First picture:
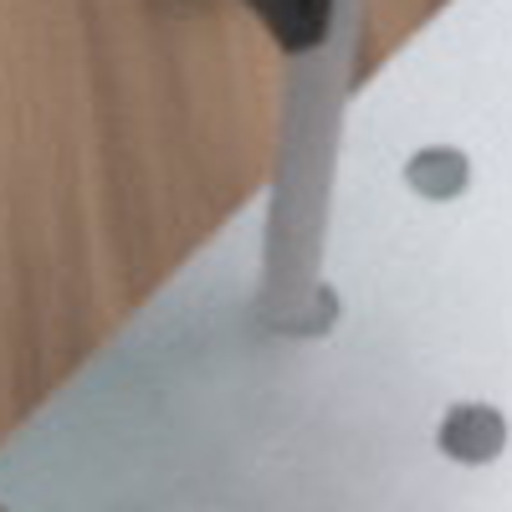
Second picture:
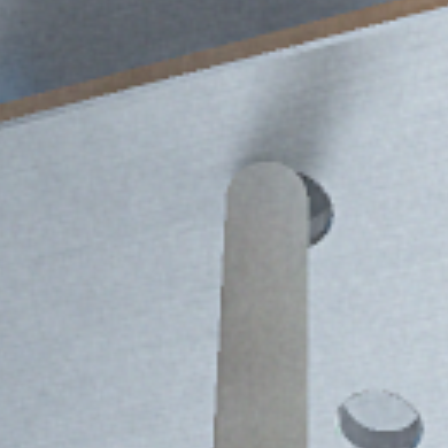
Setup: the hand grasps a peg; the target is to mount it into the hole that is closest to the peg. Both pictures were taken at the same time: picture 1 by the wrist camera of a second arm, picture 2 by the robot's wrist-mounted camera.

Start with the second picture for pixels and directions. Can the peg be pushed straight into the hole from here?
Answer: Not yet. Tilt the peg's rear end 7° left and 7° away from the camera, pivoting on its leading end. Shift the peg 0.0016 m right and 0.0011 m away from the camera. Then push it straight in.
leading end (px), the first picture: (285, 299)
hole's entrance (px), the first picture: (304, 307)
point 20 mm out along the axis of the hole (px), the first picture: (307, 204)
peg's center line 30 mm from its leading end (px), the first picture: (313, 98)
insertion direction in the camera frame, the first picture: [0.03, 0.49, 0.87]
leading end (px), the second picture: (266, 198)
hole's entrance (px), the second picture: (285, 210)
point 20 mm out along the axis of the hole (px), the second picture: (243, 369)
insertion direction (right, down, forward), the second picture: [0.14, -0.66, 0.74]
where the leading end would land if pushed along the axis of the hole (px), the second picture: (268, 193)
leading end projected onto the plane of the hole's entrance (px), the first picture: (285, 302)
